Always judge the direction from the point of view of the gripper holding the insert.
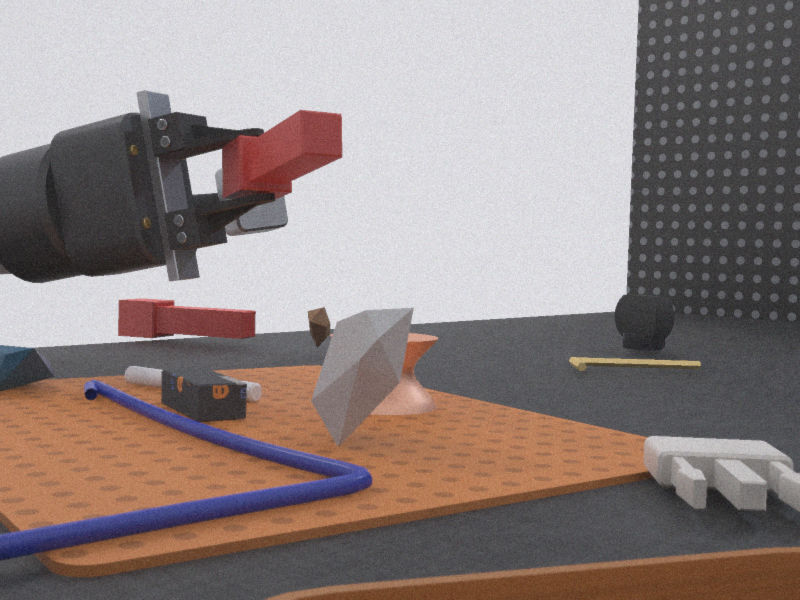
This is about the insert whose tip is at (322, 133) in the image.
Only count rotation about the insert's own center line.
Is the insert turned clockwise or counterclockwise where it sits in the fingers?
counterclockwise
